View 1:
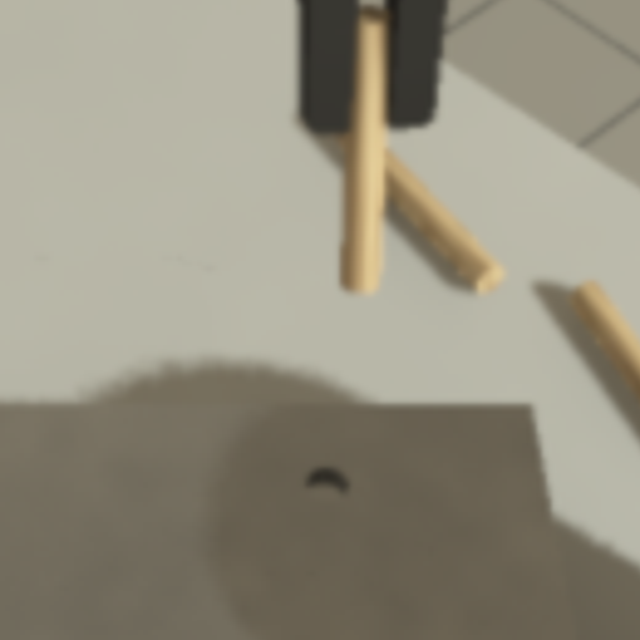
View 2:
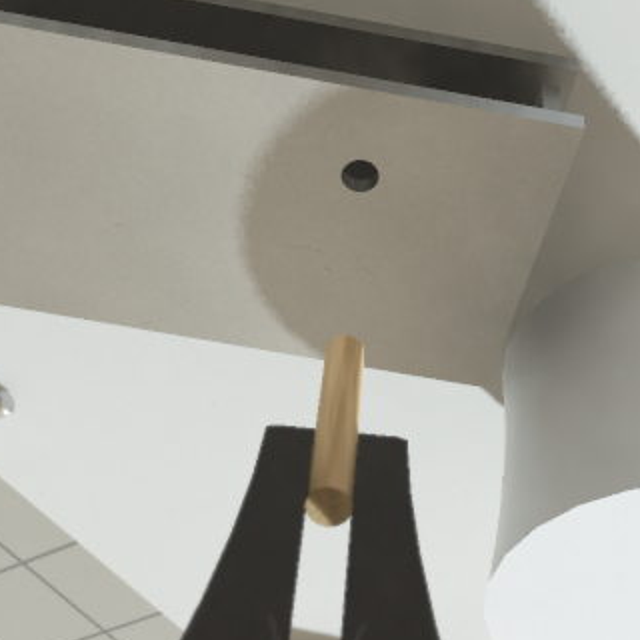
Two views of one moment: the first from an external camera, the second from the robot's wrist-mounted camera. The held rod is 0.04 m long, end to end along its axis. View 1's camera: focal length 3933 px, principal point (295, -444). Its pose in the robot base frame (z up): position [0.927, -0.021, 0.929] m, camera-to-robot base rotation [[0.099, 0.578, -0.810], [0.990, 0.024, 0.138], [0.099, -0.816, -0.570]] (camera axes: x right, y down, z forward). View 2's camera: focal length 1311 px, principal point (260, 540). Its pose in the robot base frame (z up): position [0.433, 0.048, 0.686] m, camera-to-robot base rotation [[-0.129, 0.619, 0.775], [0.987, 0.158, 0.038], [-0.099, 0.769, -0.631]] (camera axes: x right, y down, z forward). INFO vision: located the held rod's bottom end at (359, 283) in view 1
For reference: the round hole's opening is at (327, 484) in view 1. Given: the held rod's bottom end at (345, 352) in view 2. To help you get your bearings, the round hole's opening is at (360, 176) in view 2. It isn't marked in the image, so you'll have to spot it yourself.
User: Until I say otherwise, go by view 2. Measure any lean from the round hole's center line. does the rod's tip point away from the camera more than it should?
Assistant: yes
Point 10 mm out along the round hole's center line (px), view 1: (334, 435)
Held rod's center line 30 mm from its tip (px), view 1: (367, 82)
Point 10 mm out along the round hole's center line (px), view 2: (356, 214)
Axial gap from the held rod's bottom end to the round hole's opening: 40.4 mm
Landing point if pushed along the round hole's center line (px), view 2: (359, 180)
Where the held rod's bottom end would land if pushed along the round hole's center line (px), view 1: (328, 488)
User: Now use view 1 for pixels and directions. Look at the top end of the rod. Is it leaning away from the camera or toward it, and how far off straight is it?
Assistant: Away from the camera, 15.2 degrees
